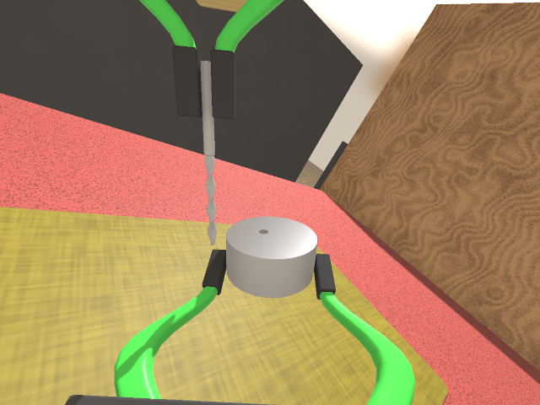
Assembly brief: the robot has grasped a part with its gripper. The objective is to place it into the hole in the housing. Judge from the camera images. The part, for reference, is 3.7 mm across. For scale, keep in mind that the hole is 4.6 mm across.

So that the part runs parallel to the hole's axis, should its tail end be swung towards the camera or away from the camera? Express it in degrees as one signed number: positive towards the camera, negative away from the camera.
0

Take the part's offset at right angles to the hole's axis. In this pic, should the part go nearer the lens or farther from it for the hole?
Farther

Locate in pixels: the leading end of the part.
x=212, y=243

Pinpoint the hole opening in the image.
x=263, y=231

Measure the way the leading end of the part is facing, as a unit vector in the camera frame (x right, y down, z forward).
[-0.06, 0.94, 0.34]

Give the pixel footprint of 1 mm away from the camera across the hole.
1.0

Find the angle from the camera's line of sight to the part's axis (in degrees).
61°

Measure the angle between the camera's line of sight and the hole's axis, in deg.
64°

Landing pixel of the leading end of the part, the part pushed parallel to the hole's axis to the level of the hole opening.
x=212, y=244

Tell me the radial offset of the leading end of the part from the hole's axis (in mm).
25.0 mm

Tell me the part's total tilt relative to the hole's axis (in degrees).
0°
